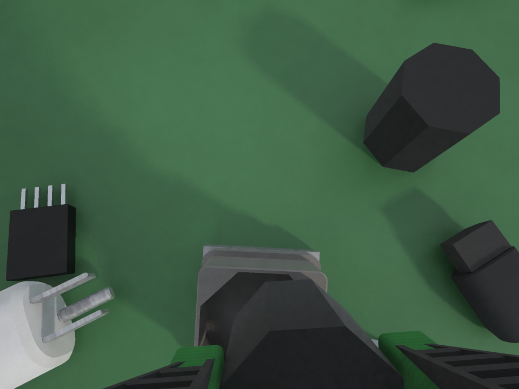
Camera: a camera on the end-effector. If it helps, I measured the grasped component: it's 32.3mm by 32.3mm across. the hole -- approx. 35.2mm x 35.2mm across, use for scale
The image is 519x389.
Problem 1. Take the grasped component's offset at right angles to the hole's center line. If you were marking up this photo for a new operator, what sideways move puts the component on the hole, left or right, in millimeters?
Left, 8.8 mm
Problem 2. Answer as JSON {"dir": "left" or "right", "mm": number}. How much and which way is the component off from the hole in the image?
{"dir": "right", "mm": 8.8}
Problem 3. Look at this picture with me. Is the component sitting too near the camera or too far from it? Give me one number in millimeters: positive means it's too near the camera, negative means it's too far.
-2.1 mm
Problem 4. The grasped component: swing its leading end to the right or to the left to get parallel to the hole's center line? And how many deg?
left, 1 deg
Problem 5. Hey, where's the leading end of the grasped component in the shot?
(291, 337)
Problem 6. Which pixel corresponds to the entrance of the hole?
(260, 334)
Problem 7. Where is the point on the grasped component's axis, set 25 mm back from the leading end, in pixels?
(303, 383)
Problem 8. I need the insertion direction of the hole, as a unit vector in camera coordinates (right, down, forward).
[-0.02, 0.04, 1.00]
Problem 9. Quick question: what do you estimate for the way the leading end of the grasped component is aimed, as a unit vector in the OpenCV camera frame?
[0.00, 0.04, 1.00]
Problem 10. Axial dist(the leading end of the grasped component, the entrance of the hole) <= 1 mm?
yes
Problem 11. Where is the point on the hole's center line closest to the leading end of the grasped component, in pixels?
(260, 335)
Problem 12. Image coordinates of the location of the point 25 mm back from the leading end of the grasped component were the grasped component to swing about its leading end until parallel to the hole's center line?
(305, 383)
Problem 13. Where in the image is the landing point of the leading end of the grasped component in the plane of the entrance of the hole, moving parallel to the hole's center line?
(291, 336)
